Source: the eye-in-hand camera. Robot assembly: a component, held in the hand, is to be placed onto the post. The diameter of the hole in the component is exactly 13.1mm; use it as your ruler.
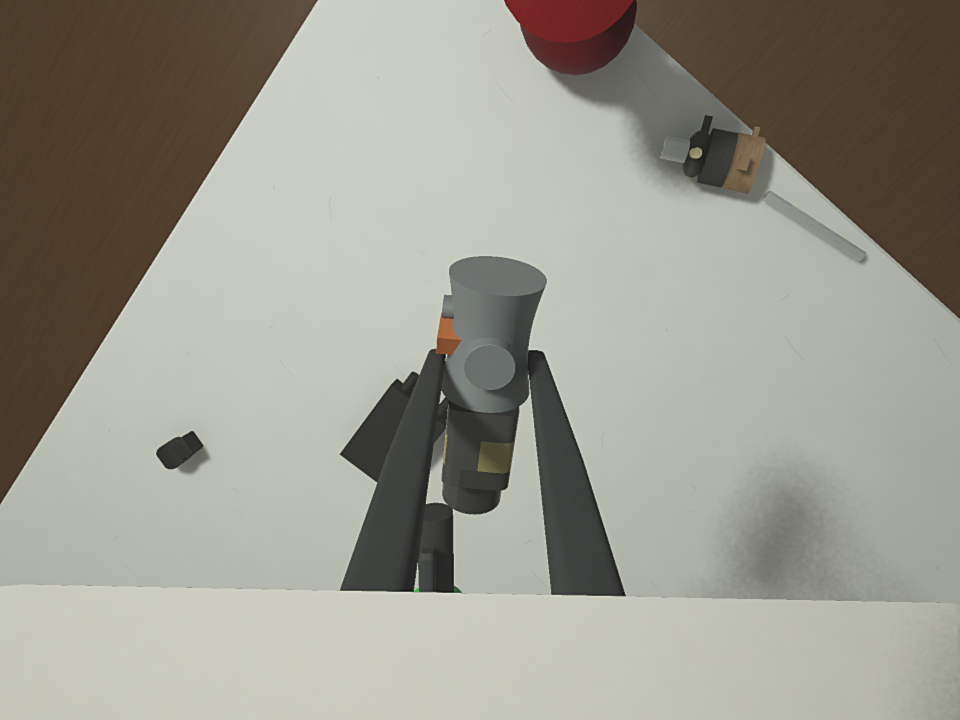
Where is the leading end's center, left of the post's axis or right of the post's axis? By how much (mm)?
right, 12.0 mm
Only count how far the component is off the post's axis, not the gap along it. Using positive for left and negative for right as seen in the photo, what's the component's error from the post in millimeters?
-12.0 mm
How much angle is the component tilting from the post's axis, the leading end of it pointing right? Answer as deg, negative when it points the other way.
-5
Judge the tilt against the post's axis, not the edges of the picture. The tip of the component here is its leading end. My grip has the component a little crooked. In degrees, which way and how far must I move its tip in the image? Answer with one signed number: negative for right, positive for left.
-5°
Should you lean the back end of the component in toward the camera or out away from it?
away
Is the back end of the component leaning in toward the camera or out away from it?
toward
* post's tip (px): (434, 511)
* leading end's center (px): (471, 495)
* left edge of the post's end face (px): (416, 512)
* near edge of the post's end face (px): (434, 521)
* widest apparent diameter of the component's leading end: 59 px
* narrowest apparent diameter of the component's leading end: 37 px
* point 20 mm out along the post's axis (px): (433, 456)
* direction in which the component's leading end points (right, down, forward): [-0.10, 0.88, 0.46]
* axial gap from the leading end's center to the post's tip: 5.9 mm
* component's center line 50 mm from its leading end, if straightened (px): (470, 349)
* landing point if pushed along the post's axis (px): (471, 511)
